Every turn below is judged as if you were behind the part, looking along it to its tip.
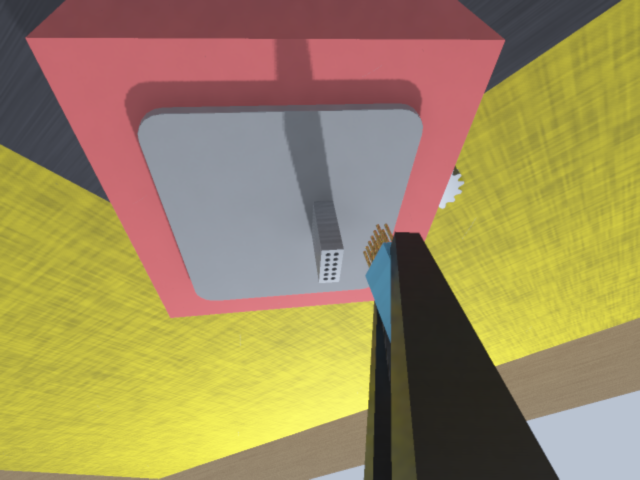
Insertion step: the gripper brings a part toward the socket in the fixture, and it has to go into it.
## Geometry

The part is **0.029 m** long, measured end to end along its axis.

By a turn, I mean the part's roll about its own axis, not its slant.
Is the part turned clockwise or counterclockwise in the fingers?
Clockwise
